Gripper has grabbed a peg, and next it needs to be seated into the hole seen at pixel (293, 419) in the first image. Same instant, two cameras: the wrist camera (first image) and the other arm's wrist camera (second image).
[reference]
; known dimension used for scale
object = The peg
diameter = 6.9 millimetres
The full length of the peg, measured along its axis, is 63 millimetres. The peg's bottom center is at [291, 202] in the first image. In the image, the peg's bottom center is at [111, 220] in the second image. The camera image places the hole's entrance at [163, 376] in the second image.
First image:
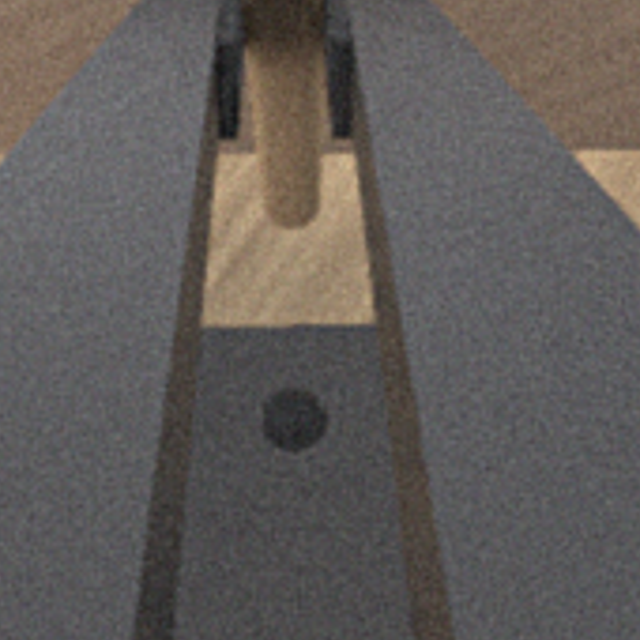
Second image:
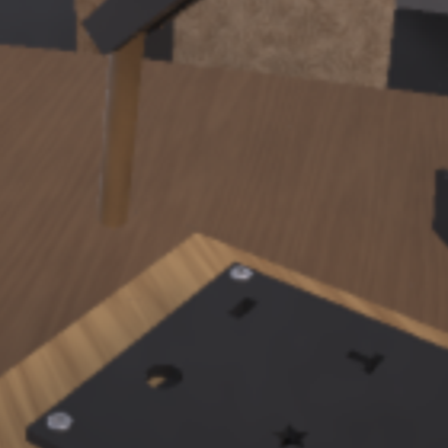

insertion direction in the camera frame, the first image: [0.02, 0.51, 0.86]

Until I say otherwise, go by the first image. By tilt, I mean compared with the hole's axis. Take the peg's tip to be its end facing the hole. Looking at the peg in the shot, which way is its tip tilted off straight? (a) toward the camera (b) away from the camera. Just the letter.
b

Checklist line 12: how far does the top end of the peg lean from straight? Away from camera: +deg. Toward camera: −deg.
-6°
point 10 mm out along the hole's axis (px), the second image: [164, 342]
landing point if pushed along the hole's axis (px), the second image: [113, 351]
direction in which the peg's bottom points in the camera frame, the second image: [-0.06, 0.81, 0.59]
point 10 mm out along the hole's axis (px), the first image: [293, 397]
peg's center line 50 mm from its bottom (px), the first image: [283, 18]

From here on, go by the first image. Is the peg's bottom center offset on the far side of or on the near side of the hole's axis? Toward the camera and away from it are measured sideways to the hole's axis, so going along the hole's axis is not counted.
far side

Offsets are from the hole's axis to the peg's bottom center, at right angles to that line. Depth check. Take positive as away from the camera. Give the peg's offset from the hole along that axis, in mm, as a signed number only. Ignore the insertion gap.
+15
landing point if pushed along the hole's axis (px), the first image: [292, 313]
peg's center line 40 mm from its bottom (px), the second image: [125, 61]

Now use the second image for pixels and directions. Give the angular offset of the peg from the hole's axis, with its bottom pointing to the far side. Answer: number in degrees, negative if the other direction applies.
+4

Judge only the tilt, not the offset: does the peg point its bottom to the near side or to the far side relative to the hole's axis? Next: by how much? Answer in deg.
far side, 4 degrees
